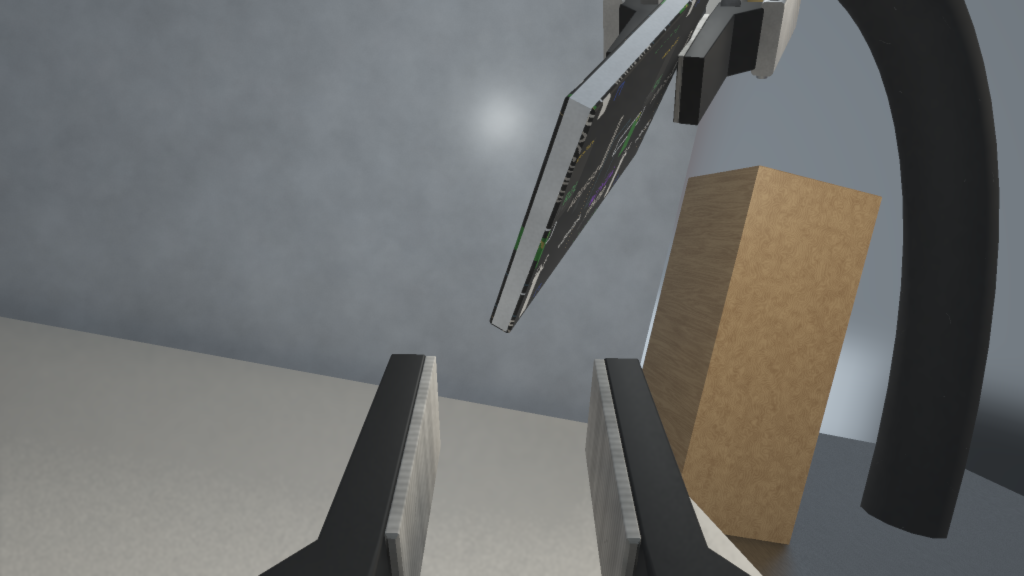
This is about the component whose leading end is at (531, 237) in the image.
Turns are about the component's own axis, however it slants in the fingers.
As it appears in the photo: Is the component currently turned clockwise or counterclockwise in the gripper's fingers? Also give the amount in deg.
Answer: clockwise, 21°
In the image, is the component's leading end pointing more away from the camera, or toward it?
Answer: toward
